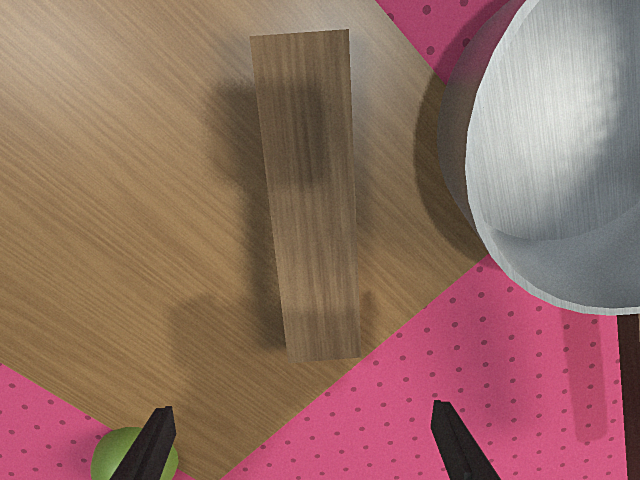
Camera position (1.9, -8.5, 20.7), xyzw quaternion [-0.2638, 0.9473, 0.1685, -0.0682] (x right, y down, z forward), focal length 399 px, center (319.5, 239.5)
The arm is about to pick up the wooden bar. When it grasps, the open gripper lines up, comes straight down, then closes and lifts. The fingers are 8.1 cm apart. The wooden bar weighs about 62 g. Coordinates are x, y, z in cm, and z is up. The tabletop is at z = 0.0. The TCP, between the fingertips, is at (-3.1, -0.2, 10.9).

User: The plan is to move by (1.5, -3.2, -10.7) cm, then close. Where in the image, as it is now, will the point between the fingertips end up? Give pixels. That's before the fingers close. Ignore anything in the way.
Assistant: (309, 211)

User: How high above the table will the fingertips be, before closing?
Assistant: 0.2 cm

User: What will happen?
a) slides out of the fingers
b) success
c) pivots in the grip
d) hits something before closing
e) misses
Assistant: b
